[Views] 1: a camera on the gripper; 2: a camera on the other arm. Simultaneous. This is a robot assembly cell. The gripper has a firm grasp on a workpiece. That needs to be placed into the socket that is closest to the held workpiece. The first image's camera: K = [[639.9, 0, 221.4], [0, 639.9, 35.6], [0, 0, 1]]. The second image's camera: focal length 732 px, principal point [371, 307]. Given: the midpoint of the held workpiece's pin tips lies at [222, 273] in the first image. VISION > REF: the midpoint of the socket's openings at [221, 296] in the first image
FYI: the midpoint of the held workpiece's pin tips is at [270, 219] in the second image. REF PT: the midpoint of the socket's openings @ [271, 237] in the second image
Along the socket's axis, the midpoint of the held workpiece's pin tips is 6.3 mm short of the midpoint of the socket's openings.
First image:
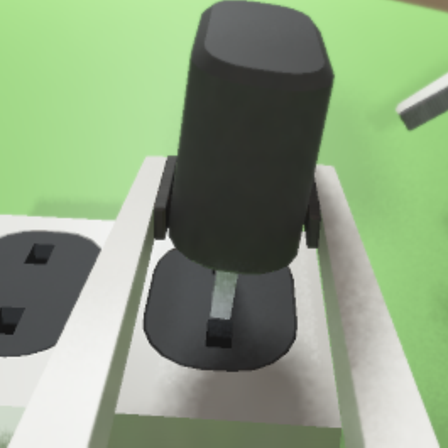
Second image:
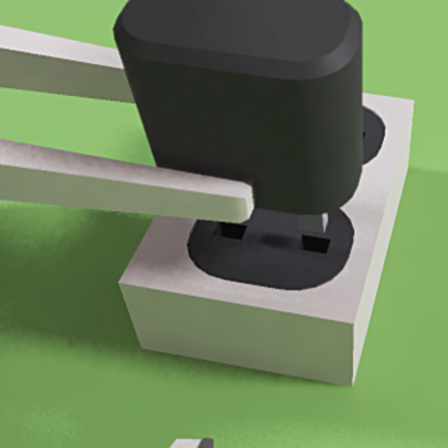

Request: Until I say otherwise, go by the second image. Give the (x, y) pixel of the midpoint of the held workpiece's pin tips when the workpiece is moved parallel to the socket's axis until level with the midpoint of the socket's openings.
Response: [272, 237]
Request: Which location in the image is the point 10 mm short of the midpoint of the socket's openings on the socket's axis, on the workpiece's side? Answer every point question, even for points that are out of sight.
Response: [268, 208]
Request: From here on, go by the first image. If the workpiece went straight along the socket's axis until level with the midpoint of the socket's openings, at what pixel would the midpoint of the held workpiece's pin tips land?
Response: [221, 296]
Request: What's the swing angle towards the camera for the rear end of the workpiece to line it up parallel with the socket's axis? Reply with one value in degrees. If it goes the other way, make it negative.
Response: -0.3
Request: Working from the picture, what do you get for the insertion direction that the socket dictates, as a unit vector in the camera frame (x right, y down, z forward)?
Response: [-0.03, 0.95, 0.31]
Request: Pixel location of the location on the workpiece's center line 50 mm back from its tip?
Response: [257, 64]
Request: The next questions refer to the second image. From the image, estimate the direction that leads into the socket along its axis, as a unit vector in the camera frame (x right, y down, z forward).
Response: [-0.03, 0.63, 0.77]
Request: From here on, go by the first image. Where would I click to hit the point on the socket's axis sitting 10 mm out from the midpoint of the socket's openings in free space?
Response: [223, 259]
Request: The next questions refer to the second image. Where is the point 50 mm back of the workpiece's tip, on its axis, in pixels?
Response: [242, 47]
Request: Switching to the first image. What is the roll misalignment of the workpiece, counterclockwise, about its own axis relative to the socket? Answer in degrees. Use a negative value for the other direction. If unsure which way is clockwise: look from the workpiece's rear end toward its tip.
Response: 0.0
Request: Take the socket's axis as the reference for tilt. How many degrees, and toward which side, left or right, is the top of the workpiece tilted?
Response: 6.0 degrees, right
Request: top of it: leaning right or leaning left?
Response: right
